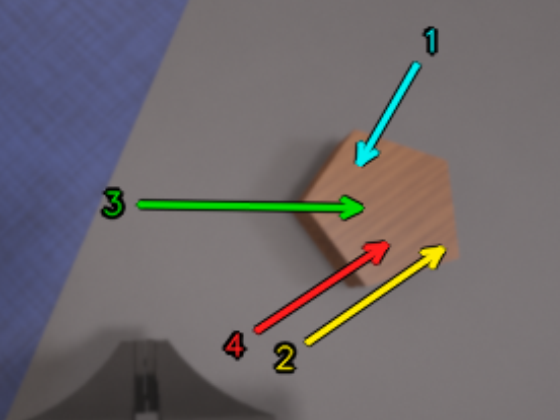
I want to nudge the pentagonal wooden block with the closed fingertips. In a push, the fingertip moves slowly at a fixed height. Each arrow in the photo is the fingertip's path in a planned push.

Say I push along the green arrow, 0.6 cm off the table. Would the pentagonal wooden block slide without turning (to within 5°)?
Yes.
